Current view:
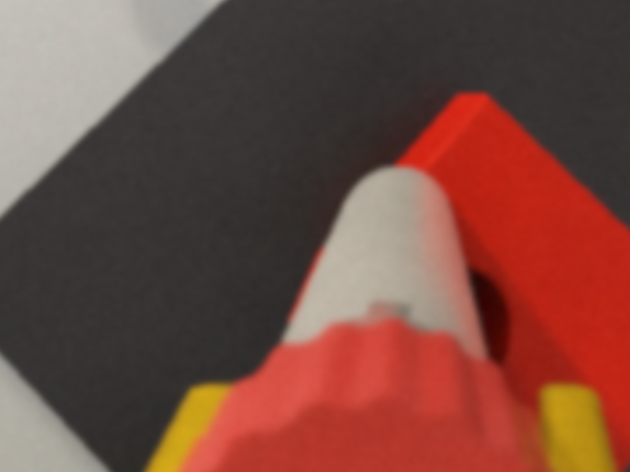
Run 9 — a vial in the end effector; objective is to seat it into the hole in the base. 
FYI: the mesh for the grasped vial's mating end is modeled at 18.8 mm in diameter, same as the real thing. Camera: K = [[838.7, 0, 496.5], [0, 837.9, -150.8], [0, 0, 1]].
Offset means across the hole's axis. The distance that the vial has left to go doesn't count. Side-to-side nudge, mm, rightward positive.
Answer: 10.0 mm
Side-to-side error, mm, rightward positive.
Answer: -10.0 mm
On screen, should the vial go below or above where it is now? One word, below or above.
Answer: below
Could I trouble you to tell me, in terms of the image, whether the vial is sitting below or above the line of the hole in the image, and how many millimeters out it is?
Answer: Above, 17.6 mm
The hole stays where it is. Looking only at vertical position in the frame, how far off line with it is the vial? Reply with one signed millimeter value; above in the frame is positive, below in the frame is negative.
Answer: +17.6 mm
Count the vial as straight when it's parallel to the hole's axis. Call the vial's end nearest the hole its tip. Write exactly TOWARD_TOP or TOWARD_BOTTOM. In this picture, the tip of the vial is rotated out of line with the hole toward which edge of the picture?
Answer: TOWARD_TOP
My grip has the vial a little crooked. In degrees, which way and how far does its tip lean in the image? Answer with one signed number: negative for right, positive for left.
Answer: -2°
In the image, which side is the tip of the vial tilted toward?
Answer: Right
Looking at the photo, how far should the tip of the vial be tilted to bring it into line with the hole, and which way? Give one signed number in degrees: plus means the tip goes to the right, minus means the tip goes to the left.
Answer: -2°
